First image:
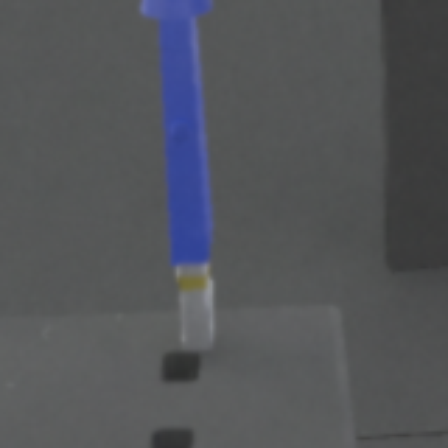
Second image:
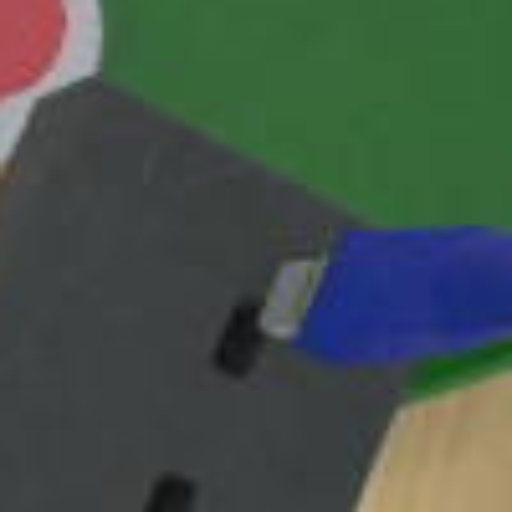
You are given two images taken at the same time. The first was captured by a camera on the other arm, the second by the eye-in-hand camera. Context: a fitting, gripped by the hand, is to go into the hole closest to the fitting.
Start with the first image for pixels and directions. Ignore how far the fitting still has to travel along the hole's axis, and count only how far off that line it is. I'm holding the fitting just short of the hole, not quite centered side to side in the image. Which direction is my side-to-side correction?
Leftward.
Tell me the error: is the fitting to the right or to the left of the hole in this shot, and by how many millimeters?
To the right, 1.7 millimeters
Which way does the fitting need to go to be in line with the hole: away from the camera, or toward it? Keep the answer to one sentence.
It needs to go toward the camera.
